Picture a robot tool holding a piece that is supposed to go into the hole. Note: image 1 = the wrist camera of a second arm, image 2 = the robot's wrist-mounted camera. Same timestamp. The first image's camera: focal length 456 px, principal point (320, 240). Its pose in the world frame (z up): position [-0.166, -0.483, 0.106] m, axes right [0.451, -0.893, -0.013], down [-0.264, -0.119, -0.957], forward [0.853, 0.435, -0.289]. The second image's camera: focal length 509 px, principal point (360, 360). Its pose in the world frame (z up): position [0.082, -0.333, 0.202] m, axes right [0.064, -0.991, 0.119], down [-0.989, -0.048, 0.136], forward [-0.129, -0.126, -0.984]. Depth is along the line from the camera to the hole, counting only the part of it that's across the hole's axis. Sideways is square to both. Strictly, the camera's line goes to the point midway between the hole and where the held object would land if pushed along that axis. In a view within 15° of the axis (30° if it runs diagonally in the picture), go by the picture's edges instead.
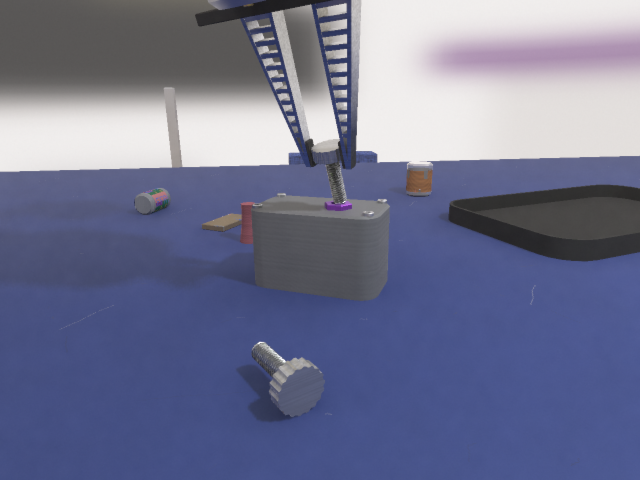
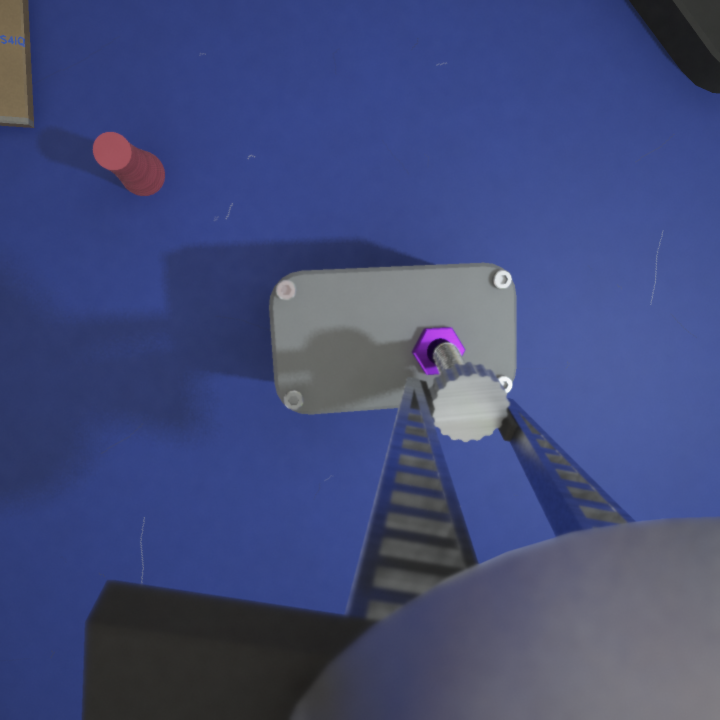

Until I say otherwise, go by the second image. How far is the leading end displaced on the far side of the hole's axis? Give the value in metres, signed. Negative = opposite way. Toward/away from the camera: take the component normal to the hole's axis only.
0.002
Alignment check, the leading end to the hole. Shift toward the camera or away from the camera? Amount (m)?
toward, 0.002 m
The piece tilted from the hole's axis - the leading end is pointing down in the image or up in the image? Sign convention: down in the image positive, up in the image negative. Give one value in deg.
-17
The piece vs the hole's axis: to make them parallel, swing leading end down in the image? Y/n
yes
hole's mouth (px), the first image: (338, 202)
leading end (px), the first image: (340, 201)
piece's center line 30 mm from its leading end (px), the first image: (329, 151)
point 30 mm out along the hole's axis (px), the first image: (338, 149)
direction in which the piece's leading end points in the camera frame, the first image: [0.21, 0.84, 0.50]
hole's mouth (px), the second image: (440, 351)
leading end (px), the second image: (446, 353)
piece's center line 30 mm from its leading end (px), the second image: (467, 402)
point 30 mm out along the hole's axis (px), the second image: (473, 366)
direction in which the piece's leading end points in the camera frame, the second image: [-0.03, -0.42, 0.91]
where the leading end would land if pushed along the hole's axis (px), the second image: (444, 353)
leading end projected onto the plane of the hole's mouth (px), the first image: (340, 203)
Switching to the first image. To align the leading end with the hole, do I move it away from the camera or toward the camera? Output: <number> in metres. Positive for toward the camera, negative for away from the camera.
-0.001
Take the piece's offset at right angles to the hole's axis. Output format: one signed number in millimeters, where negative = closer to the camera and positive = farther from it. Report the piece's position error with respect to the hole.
-1
